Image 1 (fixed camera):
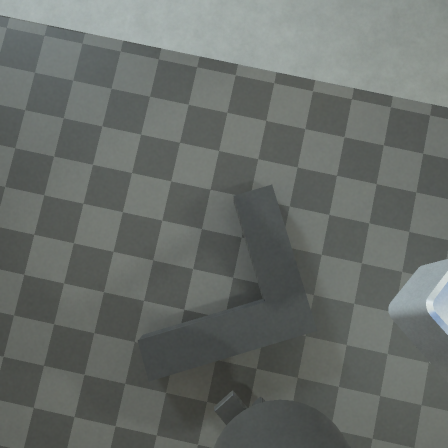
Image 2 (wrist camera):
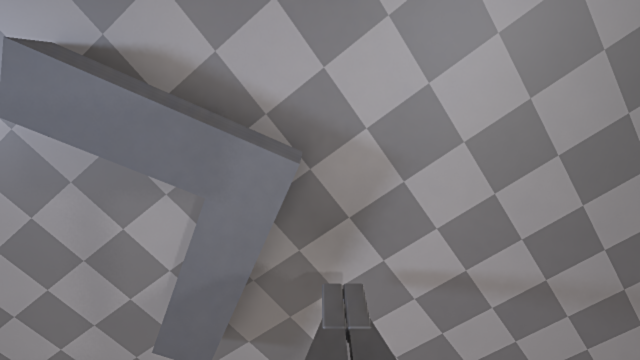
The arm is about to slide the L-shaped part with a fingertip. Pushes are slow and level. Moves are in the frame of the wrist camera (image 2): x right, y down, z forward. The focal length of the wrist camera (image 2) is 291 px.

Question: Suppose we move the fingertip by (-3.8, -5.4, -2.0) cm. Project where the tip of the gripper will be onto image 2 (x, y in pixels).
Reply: (252, 175)

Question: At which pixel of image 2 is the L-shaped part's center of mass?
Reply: (190, 210)

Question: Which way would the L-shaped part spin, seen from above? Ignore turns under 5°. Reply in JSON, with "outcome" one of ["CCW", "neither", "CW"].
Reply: {"outcome": "CCW"}
